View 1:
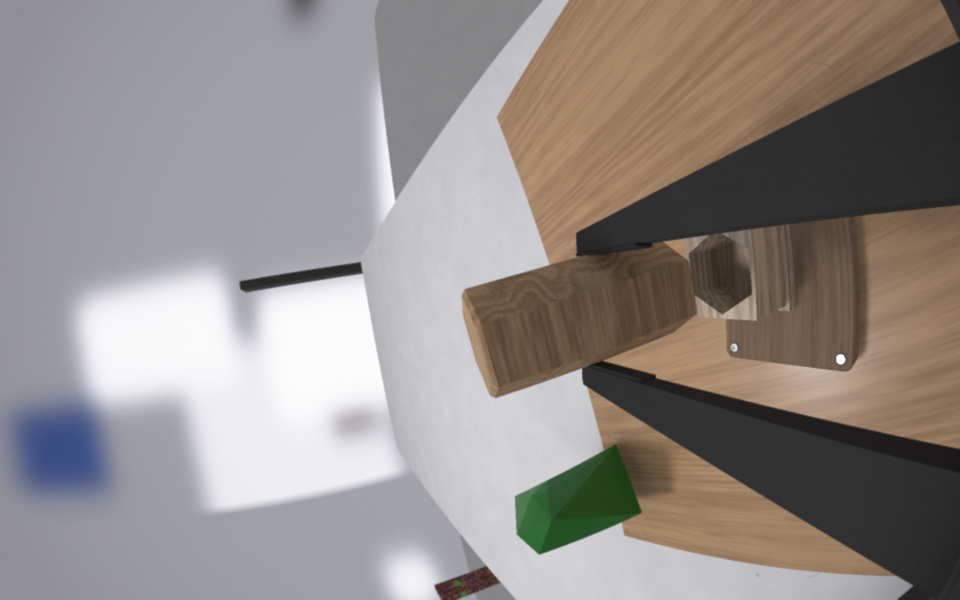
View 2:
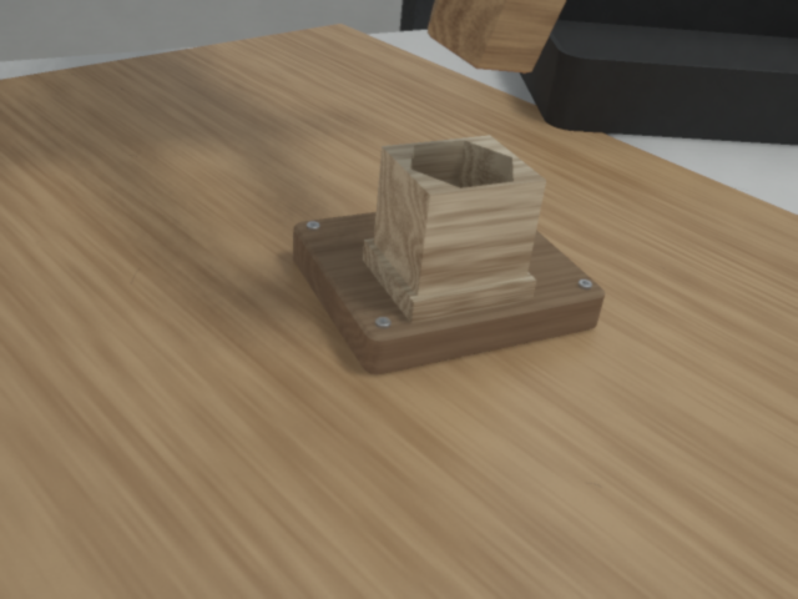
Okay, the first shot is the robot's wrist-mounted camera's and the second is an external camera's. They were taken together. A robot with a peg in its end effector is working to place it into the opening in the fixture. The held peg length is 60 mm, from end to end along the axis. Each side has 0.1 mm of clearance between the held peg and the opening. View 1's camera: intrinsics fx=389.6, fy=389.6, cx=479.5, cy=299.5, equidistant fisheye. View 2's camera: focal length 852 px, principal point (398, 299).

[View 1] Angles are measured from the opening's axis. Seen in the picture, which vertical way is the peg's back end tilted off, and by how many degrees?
Down, 5.1°

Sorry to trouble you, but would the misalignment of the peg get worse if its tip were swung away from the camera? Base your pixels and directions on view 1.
No

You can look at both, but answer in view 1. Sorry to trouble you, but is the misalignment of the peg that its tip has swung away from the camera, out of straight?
No
